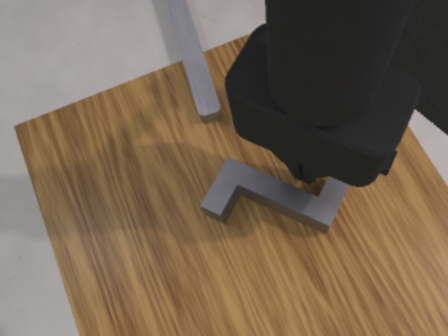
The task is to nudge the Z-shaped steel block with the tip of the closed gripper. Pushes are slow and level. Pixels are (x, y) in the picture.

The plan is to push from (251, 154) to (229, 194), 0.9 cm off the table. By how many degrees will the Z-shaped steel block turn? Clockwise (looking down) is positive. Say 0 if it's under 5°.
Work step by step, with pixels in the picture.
In the picture, it goes mostly down.
The center of mass is at (277, 196).
The push's line passes left of the center of mass.
Pushing down, left of the center of mass, turns it counterclockwise.
Answer: -30
